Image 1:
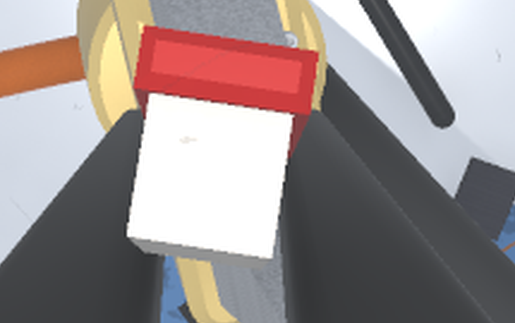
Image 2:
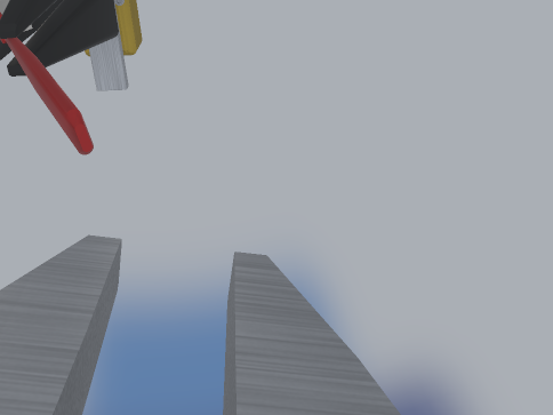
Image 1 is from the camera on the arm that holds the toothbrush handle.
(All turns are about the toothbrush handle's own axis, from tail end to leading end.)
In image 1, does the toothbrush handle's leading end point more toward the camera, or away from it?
away
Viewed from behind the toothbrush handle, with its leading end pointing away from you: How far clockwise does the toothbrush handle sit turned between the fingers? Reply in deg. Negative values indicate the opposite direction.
+9
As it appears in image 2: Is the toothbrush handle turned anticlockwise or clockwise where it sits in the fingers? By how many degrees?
9° anticlockwise
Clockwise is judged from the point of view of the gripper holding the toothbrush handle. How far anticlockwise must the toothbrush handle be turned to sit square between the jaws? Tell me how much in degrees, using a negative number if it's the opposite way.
+9
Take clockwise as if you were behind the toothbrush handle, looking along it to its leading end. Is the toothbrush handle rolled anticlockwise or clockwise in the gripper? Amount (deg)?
9° clockwise
